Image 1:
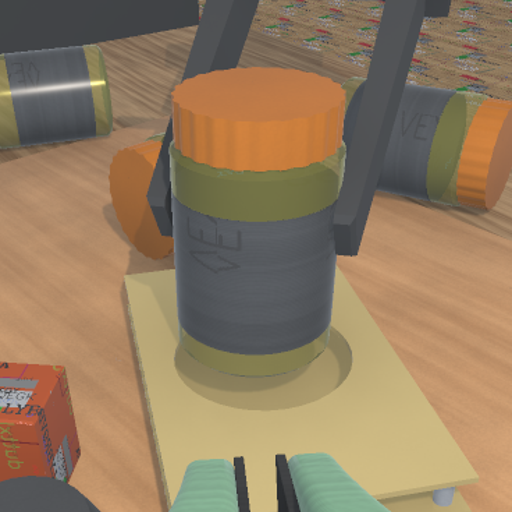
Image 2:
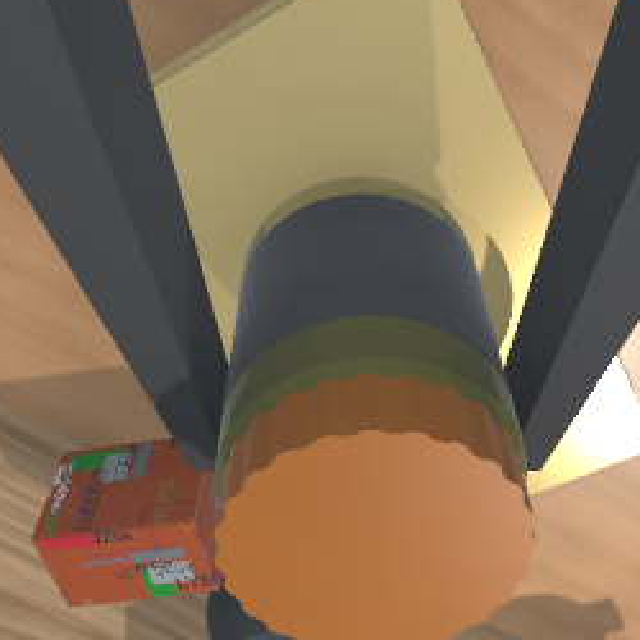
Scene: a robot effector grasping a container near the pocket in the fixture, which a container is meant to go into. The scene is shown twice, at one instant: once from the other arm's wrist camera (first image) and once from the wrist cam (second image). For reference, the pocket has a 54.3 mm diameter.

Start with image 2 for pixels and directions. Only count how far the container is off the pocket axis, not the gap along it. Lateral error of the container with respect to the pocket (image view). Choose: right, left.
Left
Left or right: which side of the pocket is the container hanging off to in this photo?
left
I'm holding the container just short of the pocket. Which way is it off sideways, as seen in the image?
Left.
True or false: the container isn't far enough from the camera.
True
